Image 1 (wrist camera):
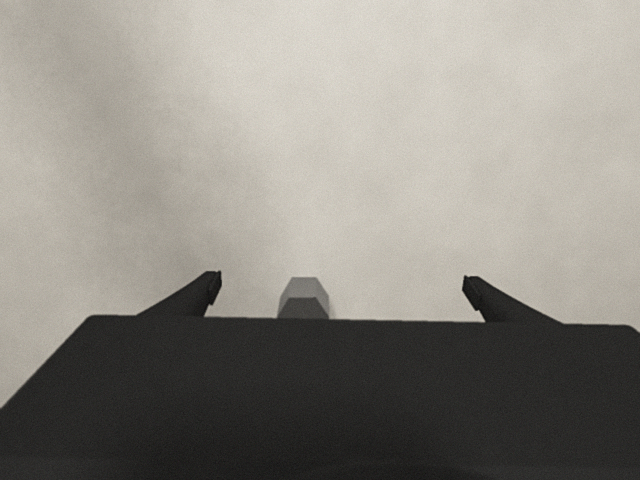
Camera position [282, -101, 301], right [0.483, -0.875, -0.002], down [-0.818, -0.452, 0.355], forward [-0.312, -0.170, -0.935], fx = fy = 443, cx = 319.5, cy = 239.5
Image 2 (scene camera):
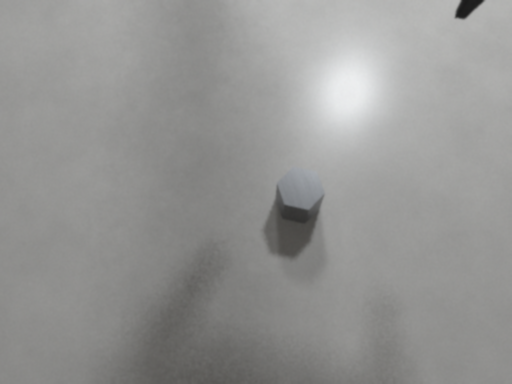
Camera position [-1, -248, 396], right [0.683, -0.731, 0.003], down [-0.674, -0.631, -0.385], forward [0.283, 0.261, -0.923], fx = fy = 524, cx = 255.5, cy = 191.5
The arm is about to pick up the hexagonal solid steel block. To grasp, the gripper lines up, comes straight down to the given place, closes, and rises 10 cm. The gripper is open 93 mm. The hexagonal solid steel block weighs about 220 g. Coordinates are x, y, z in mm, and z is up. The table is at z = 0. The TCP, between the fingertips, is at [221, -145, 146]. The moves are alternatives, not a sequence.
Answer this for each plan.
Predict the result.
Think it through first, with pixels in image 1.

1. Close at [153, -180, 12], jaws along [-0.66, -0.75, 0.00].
Open fingertips: [306, 237] and [349, 344]
Their height above the table: 12 mm
Way in: clear.
The fingers overlap it by 20 mm from their tips.
They only catch its edge, so the first finger pushes it aside.
Answer: A finger catches its edge, and pushes it aside.

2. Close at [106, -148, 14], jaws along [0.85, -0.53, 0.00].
Open fingertips: [209, 350] and [315, 298]
Their height above the table: 14 mm
Way in: a finger hits the hexagonal solid steel block at [318, 313].
Answer: A finger hits the hexagonal solid steel block on the way in.

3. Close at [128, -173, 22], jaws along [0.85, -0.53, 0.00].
Open fingertips: [249, 348] and [360, 294]
Their height above the table: 22 mm
Way in: clear.
The fingers overlap it by 10 mm from their tips.
Width at the pads: 31 mm
Once gripped, the pads press on it head-on.
Weight: about 220 g
Center of mass: [303, 306], 9 mm horizontally from the middle of where it's gripped
The pads can hold that.
Answer: It's held firmly, and lifts cleanly.

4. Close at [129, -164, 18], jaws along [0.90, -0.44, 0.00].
Open fingertips: [244, 344] and [347, 280]
Their height above the table: 18 mm
Way in: clear.
The fingers overlap it by 14 mm from their tips.
Width at the pads: 31 mm
Once gripped, the pads press on it head-on.
Weight: about 220 g
Center of mass: [303, 306], 0 mm horizontally from the middle of where it's gripped
The pads can hold that.
Answer: It's held firmly, and lifts cleanly.

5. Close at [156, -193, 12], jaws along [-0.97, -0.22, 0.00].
Open fingertips: [329, 348] and [366, 240]
Their height above the table: 12 mm
Way in: clear.
Between the pads: nothing. They close 8 mm to the side of it.
Answer: The fingers miss it, and close on air.

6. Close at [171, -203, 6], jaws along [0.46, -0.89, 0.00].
Open fingertips: [305, 283] and [431, 285]
Their height above the table: 6 mm
Way in: a finger hits the hexagonal solid steel block at [302, 297].
Answer: A finger hits the hexagonal solid steel block on the way in.
